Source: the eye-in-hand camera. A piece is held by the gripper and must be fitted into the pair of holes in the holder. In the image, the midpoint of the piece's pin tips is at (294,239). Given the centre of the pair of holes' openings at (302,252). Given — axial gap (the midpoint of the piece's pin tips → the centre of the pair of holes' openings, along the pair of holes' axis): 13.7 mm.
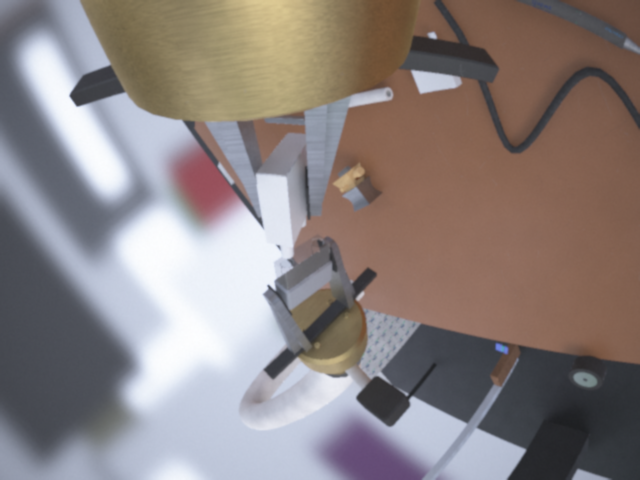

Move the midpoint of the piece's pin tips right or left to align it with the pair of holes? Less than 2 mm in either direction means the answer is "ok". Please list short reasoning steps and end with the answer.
Tip at (294,239), pair of holes at (302,252)
Gap along the axis ≈ 13.7 mm
Pushed straight in, it lands at (296,258)
Its miss has a component of 7.0 px left
Scale that way ≈ 1.86 px/mm
Offset = 7.0 / 1.86 = 3.8 mm
Answer: right

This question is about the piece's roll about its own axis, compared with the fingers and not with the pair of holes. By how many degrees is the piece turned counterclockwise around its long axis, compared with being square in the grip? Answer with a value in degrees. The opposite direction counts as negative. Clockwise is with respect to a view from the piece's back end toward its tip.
-14

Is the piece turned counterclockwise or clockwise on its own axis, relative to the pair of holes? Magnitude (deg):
33° counterclockwise

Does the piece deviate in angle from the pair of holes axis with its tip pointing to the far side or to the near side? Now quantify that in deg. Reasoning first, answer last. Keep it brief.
If it were straight, the piece would be seen about 49° from end-on
It's seen about 47° from end-on
Its back end leans 49 - 47 = 2° to the near side, so its tip points to the far side
Answer: 2° to the far side

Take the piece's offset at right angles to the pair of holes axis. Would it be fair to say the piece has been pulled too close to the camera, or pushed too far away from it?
pulled

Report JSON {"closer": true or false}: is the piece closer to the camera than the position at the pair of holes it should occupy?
{"closer": true}

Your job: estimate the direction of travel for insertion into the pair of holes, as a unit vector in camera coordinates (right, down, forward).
[0.01, 0.75, 0.66]

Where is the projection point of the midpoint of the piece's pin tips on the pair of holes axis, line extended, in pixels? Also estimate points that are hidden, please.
(301,232)
